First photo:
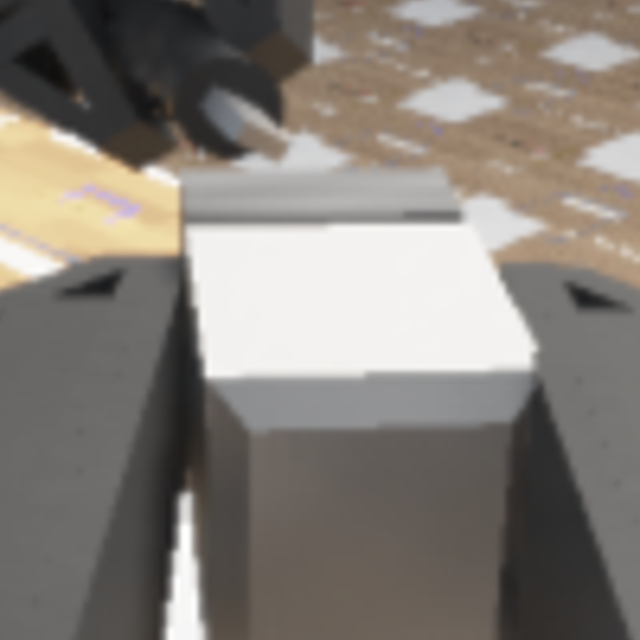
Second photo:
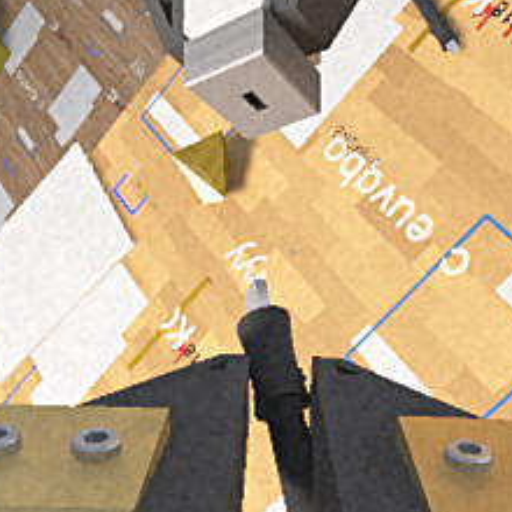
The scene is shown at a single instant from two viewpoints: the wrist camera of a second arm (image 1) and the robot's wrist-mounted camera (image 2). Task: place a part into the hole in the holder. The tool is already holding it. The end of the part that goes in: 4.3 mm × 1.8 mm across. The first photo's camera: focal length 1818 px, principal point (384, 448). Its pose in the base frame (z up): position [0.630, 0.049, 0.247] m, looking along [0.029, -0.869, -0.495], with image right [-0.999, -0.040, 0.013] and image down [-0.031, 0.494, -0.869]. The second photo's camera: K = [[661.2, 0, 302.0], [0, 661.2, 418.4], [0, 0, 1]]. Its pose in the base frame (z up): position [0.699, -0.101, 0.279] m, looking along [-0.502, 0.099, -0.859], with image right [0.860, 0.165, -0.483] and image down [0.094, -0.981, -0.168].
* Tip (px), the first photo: (263, 142)
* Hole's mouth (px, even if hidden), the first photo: (308, 309)
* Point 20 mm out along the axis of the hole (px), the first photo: (276, 190)
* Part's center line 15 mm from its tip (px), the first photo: (188, 66)
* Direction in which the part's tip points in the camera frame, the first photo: [0.43, 0.52, -0.74]
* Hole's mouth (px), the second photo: (254, 101)
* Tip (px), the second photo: (254, 287)
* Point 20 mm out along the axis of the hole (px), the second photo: (254, 223)
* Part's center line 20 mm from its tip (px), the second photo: (282, 408)
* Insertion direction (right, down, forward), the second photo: [-0.01, -0.99, 0.16]
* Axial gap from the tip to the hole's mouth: 30.0 mm
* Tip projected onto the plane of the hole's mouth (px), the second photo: (254, 101)
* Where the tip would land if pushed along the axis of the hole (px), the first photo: (308, 309)
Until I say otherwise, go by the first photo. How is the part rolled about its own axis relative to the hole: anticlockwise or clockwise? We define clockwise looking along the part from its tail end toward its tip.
Clockwise
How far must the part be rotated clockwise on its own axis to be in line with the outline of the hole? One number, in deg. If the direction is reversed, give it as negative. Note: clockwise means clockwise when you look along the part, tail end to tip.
-58
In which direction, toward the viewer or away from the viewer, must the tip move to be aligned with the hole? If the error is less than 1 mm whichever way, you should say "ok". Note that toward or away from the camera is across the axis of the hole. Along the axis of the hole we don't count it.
ok
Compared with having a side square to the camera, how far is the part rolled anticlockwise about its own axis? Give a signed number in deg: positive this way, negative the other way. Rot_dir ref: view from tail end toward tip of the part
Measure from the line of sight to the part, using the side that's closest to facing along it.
-16
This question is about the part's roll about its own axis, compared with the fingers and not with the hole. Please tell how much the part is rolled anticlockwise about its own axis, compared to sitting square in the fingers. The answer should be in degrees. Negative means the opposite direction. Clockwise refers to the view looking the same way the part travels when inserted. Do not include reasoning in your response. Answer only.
-22
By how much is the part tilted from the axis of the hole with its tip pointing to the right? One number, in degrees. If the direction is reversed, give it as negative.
16
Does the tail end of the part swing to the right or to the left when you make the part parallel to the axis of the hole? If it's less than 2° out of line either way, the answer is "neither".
Right
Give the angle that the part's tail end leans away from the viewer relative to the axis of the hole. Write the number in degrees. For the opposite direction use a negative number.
-11
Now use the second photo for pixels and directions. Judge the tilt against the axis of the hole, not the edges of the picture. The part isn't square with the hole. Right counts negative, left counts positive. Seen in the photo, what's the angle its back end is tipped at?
-11°
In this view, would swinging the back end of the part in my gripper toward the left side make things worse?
No
